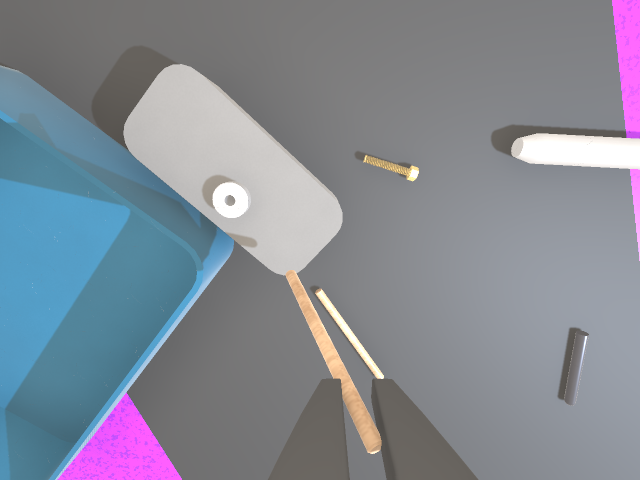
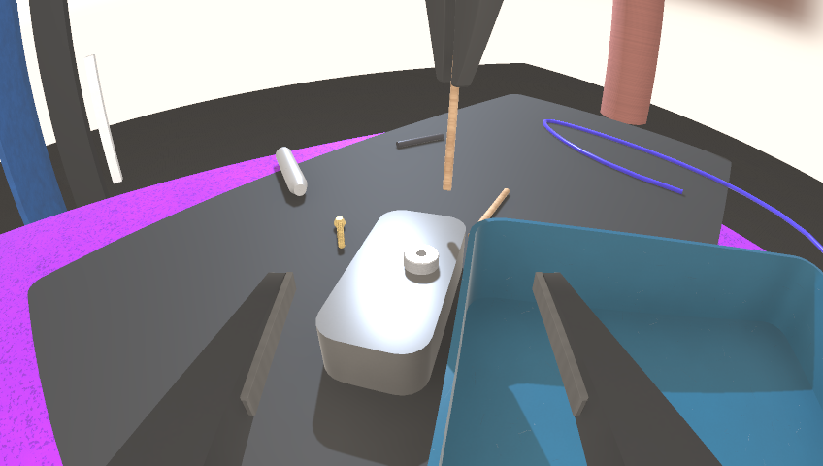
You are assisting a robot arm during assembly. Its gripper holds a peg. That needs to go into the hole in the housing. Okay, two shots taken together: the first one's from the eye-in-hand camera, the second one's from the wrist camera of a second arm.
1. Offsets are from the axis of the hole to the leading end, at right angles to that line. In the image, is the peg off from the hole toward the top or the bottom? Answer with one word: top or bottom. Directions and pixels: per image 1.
bottom
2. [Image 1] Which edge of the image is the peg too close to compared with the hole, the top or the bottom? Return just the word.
bottom
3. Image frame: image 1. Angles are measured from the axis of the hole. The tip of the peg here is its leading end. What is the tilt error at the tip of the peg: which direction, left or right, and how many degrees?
Left, 21°
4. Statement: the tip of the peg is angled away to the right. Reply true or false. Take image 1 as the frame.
false
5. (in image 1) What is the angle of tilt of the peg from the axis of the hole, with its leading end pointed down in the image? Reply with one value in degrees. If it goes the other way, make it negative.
-16
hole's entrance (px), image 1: (229, 200)
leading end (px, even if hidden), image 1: (290, 273)
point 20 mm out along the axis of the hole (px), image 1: (214, 207)
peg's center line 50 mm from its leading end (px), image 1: (340, 375)
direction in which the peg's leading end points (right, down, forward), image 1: [-0.36, -0.49, 0.79]
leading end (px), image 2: (446, 190)
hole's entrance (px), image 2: (421, 253)
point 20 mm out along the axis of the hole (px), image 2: (422, 213)
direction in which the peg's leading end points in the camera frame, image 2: [-0.08, 0.99, 0.11]
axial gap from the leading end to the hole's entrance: 12.5 mm
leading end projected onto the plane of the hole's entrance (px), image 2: (445, 212)
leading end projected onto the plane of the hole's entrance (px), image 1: (292, 263)
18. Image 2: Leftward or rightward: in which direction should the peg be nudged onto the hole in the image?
Leftward
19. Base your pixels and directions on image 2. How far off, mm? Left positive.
-10.6 mm
